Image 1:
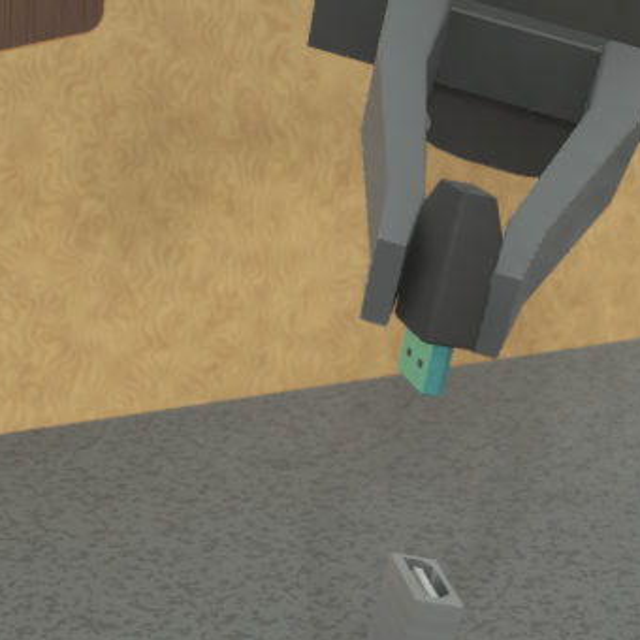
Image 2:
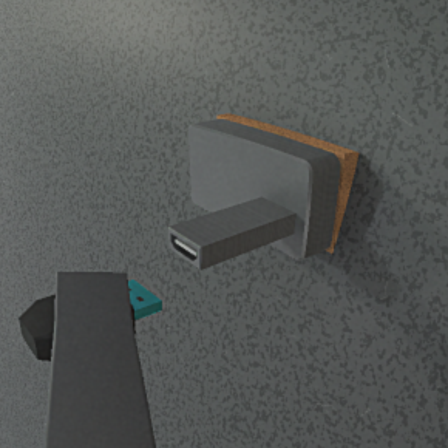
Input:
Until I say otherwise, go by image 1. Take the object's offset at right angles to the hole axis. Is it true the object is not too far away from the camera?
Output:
No
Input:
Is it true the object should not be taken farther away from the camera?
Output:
Yes
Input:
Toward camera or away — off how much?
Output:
18.4 mm away from the camera.
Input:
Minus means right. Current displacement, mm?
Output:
10.1 mm
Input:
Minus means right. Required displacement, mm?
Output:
-10.1 mm
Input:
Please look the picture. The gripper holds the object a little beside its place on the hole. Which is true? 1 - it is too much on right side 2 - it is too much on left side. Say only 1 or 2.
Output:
2
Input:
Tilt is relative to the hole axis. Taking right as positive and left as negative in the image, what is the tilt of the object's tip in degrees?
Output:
2°
